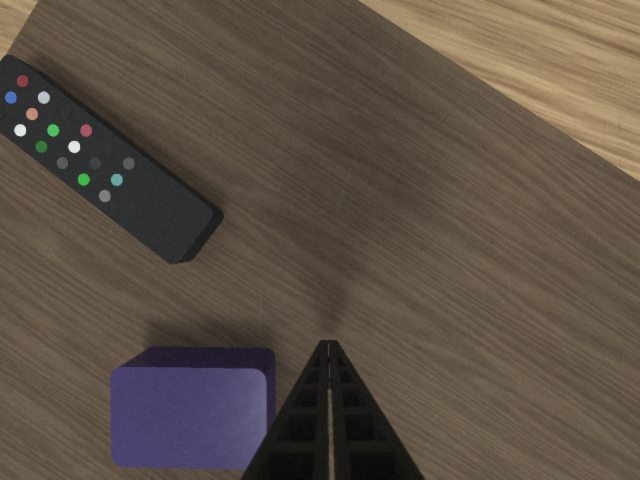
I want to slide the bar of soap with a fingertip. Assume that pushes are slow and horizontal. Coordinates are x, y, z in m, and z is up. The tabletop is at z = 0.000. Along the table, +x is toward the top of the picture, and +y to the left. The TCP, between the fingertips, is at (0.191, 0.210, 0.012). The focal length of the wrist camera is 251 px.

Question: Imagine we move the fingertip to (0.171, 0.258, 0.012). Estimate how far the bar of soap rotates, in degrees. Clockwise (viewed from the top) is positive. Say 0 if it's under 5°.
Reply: 0
